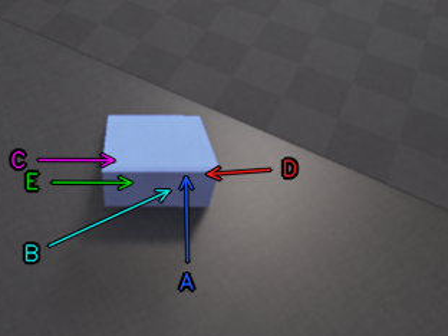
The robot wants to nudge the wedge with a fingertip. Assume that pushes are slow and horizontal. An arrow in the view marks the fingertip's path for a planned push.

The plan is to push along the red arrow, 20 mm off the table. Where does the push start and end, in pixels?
From [269, 169] to [207, 174]

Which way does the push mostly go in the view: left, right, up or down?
left

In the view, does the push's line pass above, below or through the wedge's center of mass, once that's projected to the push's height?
Below it

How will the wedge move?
It slides, and turns clockwise by about 15° (seen from above).
